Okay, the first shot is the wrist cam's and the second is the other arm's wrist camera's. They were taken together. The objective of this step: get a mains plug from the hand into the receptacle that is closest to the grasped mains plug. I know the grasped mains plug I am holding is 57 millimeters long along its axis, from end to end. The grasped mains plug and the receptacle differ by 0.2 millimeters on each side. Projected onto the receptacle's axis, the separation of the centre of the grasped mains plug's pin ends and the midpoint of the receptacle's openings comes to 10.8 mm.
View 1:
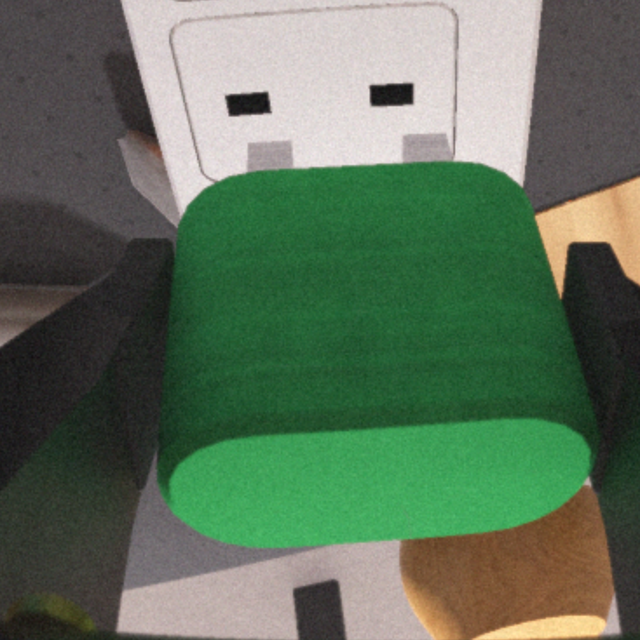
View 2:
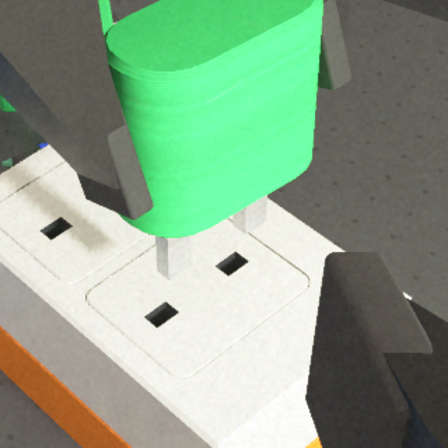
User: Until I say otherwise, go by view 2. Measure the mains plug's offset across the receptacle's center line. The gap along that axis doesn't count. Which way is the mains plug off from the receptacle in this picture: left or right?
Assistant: right
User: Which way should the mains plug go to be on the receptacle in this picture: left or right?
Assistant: left
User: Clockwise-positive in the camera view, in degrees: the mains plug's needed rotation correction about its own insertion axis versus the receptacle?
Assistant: -3°
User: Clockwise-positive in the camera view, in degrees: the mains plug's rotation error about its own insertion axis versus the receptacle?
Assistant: 3°
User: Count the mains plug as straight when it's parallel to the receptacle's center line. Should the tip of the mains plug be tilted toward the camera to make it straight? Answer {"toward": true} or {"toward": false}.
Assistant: {"toward": false}
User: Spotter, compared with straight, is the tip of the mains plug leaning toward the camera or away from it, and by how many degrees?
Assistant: Toward the camera, 6°
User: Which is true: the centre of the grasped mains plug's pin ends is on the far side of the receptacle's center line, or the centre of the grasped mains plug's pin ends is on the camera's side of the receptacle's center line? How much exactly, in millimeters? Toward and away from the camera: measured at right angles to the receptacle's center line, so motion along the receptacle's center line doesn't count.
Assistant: 2.7 mm to the far side
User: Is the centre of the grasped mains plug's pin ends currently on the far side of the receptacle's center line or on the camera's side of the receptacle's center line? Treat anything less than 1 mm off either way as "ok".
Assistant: Far side
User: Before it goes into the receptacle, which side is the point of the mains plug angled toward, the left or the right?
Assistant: It's angled toward the right.
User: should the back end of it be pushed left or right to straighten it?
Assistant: right
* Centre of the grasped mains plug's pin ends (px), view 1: [347, 146]
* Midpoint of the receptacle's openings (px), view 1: [319, 99]
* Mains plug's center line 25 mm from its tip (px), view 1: [359, 267]
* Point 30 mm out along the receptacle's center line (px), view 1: [318, 247]
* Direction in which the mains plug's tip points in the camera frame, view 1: [-0.10, -0.72, 0.69]
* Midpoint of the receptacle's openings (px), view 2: [197, 288]
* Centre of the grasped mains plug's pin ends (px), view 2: [212, 247]
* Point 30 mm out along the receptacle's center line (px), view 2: [200, 192]
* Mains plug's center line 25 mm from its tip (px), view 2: [212, 155]
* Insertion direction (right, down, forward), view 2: [0.06, 0.64, 0.76]
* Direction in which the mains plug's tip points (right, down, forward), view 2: [0.09, 0.71, 0.69]
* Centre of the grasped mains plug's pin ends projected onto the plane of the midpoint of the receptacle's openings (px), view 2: [211, 280]
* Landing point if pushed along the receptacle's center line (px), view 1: [346, 98]
